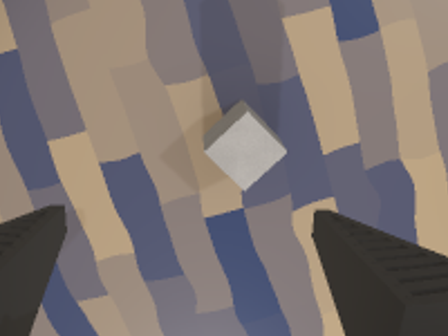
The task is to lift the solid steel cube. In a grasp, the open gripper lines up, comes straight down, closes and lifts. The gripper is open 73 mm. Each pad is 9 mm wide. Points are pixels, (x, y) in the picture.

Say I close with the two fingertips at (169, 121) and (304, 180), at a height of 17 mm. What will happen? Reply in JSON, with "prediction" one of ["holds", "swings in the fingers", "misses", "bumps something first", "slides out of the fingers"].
{"prediction": "holds"}
